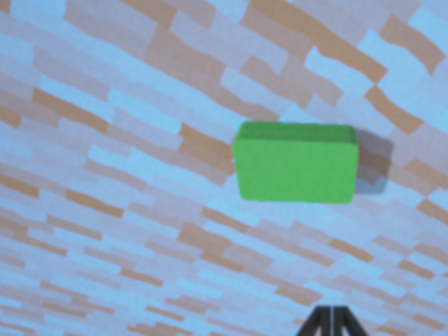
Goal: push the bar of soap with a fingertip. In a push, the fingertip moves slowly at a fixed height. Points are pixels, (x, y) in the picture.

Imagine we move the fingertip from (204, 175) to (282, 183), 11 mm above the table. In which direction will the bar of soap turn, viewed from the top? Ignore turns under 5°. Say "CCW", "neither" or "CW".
CCW
